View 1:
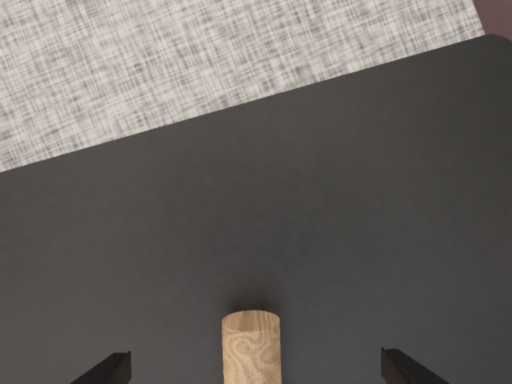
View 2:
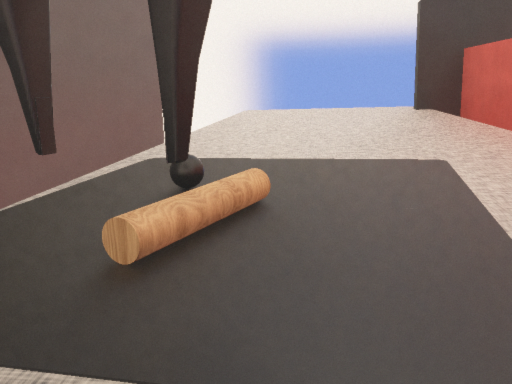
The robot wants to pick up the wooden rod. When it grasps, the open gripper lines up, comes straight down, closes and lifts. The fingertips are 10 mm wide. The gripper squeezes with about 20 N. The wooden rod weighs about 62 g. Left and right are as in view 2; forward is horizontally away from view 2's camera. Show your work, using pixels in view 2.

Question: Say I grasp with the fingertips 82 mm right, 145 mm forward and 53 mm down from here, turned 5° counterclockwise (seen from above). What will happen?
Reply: Open fingertips: (210, 188) and (308, 194)
Their height above the table: 9 mm
Way in: clear.
The fingers overlap it by 19 mm from their tips.
Width at the pads: 27 mm
Once gripped, the pads press on it head-on.
Weight: about 62 g
Center of mass: (201, 206), 82 mm horizontally from the middle of where it's gripped
The pads can hold that.
Answer: It's held firmly, and lifts cleanly.
